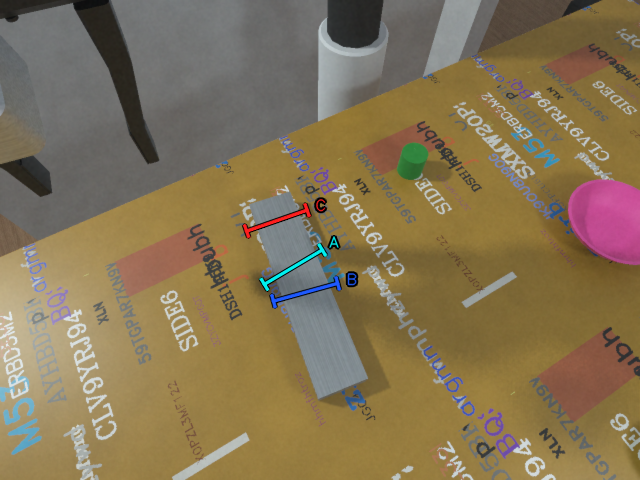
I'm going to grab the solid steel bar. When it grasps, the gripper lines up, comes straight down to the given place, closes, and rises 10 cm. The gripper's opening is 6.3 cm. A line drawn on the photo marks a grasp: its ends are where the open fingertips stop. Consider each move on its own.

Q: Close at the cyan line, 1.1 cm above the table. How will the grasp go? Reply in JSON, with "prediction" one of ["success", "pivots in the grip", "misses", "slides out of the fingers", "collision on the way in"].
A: {"prediction": "pivots in the grip"}

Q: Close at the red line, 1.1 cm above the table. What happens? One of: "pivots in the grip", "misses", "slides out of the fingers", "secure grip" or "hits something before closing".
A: pivots in the grip
